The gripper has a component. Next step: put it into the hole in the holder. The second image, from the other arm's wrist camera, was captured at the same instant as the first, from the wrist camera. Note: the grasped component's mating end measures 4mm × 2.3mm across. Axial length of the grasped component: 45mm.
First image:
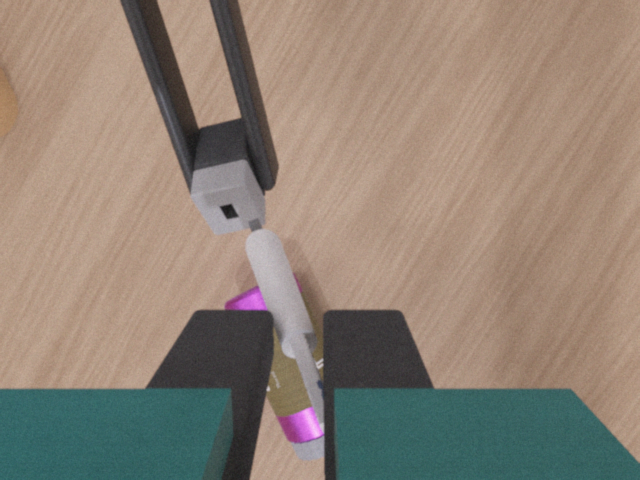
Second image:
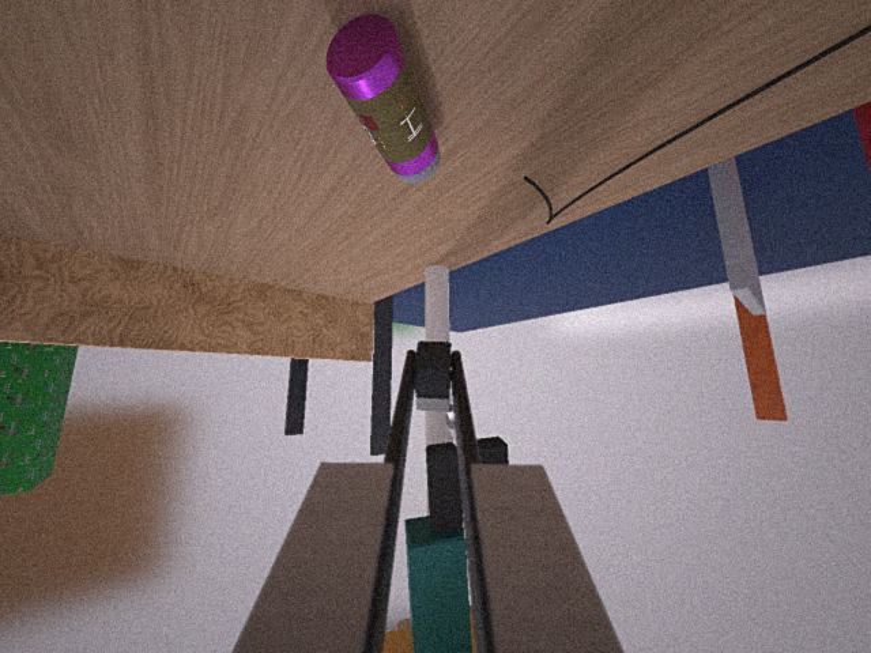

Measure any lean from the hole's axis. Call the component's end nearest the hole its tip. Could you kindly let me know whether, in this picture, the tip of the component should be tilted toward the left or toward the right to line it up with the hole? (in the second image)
The tip should be tilted toward the right.
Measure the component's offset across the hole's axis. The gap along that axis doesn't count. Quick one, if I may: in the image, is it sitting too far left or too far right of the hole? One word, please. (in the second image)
right
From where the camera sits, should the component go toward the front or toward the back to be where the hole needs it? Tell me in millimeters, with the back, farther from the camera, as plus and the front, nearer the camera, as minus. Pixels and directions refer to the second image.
+0.6 mm
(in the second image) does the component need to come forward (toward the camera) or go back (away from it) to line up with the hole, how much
back, 0.6 mm
